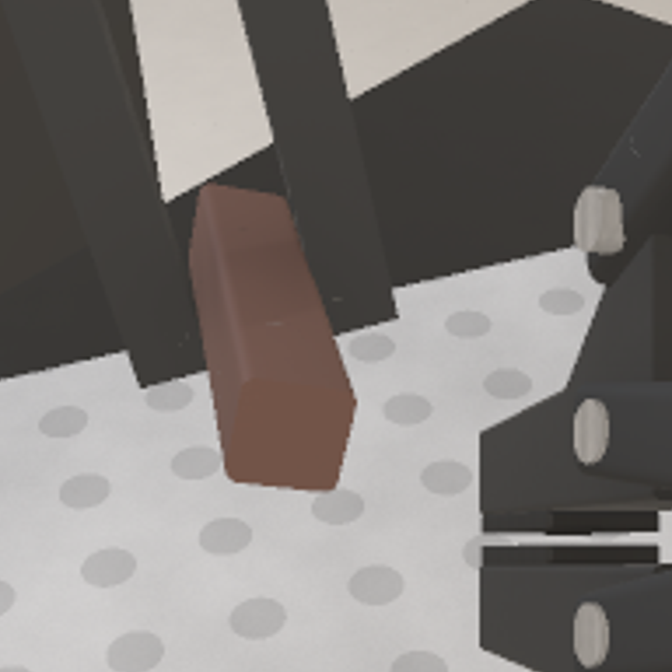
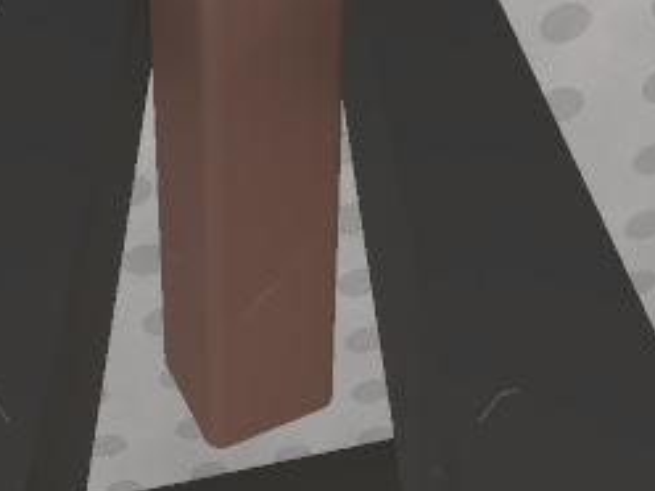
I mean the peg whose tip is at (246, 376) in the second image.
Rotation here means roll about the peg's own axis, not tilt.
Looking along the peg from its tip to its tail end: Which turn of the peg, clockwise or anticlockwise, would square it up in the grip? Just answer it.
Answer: anticlockwise

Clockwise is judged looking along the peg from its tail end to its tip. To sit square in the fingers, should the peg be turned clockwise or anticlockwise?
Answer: clockwise

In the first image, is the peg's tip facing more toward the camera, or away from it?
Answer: toward

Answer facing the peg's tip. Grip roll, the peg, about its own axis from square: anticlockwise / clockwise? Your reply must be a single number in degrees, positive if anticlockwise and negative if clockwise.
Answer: -26
